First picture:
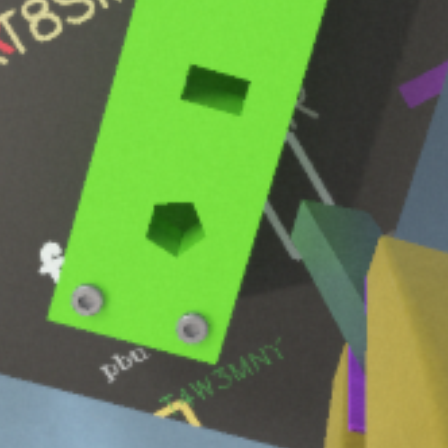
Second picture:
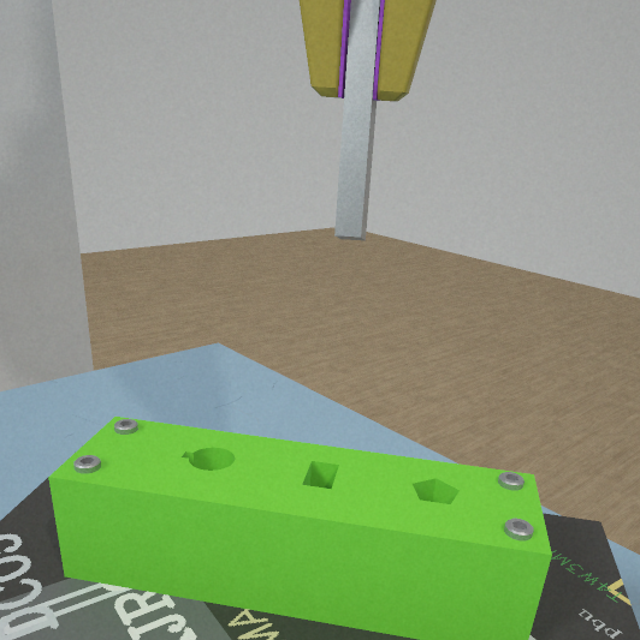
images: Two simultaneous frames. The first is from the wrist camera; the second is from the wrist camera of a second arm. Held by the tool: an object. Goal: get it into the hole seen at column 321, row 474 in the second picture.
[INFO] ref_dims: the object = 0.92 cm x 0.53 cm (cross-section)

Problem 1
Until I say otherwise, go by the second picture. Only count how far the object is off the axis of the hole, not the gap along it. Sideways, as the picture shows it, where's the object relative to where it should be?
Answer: Too far right

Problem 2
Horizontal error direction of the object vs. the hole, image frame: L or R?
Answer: R

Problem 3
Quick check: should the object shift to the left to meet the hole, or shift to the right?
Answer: It should shift to the left.

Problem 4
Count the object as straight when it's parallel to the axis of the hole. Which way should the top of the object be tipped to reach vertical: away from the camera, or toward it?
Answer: toward

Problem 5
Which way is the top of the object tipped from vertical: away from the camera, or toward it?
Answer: away

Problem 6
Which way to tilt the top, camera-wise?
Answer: Toward the camera.

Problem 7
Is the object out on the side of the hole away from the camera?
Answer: Yes

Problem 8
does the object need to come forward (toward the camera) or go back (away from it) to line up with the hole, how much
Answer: forward, 19.3 mm
